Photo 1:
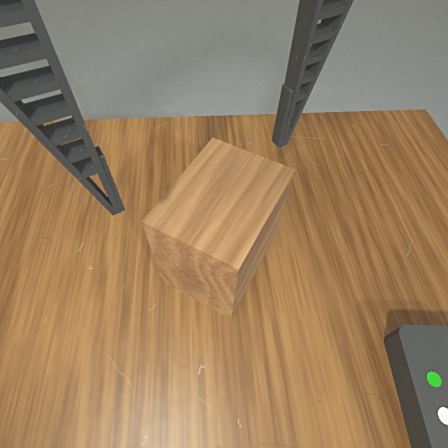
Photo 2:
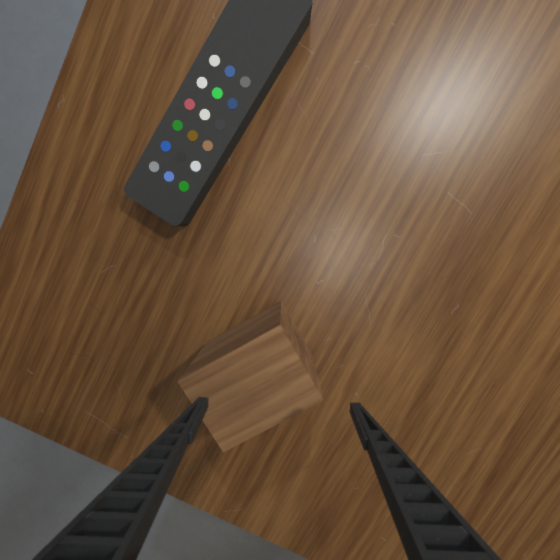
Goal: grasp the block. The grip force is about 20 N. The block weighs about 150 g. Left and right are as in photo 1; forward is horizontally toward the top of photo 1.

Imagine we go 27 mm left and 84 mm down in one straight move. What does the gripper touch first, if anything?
The block
